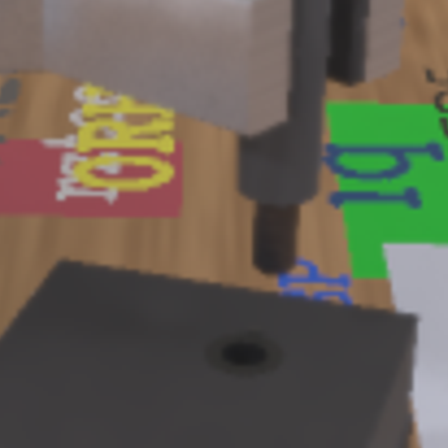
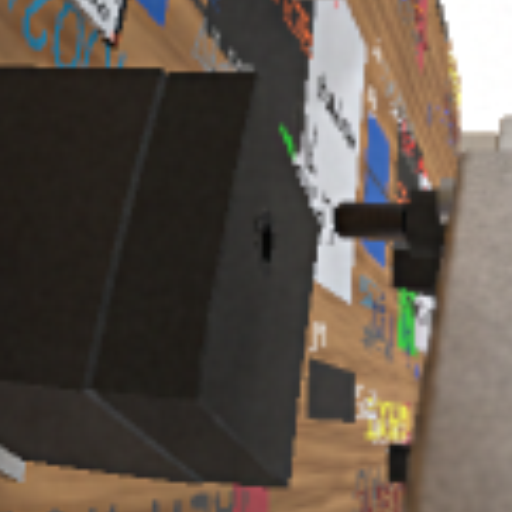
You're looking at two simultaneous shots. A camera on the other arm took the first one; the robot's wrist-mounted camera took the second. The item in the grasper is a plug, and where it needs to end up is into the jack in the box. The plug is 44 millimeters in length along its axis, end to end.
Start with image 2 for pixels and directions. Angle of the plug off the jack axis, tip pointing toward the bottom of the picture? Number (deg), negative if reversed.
0

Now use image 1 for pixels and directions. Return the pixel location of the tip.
[273, 268]

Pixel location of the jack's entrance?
[244, 354]

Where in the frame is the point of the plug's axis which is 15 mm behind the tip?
[279, 156]

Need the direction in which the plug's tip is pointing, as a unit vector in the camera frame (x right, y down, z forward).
[0.00, 0.88, 0.48]

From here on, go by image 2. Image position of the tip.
[336, 220]

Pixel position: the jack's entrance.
[266, 243]

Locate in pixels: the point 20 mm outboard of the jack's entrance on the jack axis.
[399, 247]

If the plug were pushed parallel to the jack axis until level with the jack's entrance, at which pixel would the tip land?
[264, 218]

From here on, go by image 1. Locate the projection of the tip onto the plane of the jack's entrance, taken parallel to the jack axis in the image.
[270, 346]
